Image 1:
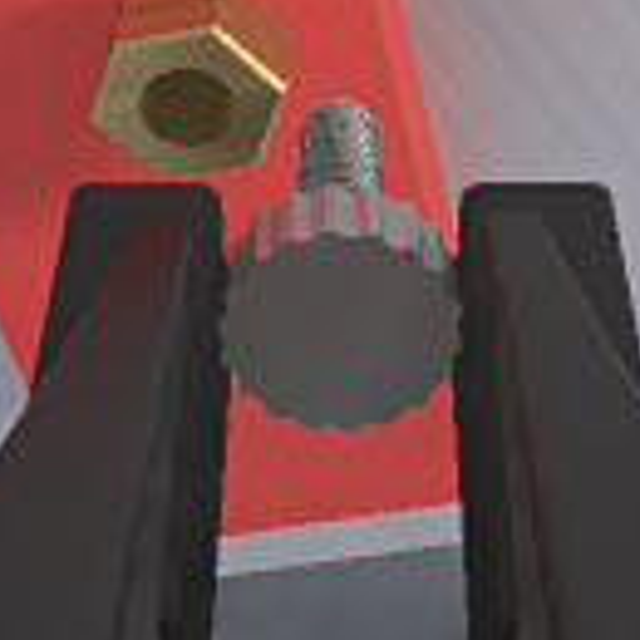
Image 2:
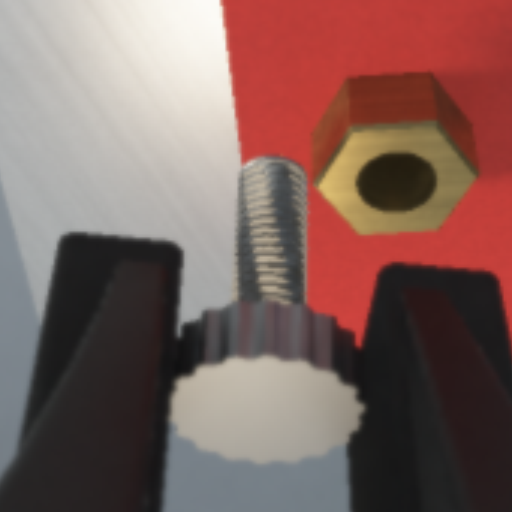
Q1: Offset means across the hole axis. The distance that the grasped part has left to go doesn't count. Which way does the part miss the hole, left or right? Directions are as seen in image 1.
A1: right
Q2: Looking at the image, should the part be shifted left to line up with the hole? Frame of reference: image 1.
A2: Yes
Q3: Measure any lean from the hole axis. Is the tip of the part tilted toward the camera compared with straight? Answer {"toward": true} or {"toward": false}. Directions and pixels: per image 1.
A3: {"toward": false}
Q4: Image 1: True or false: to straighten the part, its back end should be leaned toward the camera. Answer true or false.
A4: false
